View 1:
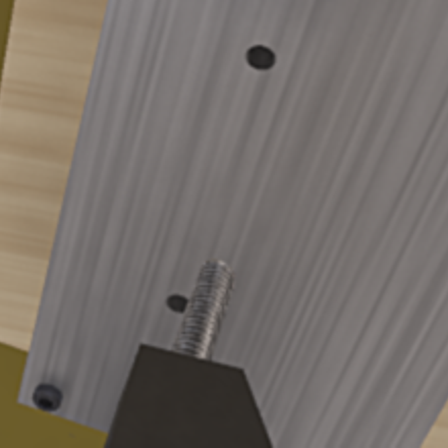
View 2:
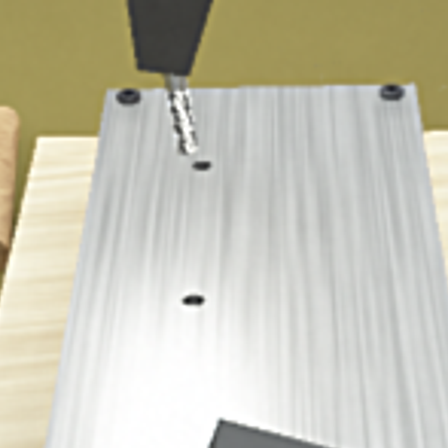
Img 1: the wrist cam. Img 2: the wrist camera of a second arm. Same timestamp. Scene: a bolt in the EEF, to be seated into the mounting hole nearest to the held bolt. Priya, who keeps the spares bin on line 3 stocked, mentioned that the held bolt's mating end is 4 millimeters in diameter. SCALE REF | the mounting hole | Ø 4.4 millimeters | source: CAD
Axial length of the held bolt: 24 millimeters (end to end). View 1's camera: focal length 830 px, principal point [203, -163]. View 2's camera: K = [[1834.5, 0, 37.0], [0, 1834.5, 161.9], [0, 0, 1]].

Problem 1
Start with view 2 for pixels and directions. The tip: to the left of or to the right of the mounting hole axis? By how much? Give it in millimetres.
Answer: 0.2 mm left
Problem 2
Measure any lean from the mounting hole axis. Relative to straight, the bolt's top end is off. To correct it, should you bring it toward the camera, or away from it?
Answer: toward
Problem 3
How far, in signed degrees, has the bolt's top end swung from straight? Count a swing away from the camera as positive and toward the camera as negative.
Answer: +3.9°
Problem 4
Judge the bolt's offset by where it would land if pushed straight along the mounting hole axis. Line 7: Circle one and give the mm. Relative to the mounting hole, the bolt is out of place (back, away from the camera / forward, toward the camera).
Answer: Forward, toward the camera, 3.2 mm
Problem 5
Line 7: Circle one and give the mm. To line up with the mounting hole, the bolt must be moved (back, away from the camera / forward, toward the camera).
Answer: Back, away from the camera, 3.2 mm
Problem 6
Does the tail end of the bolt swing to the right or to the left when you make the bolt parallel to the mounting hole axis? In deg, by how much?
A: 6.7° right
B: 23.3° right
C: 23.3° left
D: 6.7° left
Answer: A
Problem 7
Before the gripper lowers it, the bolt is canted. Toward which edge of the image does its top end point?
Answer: Left
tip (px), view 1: [218, 273]
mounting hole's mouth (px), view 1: [260, 57]
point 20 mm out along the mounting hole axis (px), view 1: [241, 161]
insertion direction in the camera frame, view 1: [0.17, -0.38, 0.91]
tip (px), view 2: [186, 150]
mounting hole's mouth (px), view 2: [193, 300]
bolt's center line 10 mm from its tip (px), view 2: [178, 98]
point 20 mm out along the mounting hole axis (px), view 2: [189, 207]
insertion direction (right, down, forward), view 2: [0.07, 0.89, 0.46]
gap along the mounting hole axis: 33.3 mm
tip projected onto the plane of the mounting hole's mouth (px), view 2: [193, 309]
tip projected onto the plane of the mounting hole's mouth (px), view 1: [255, 75]
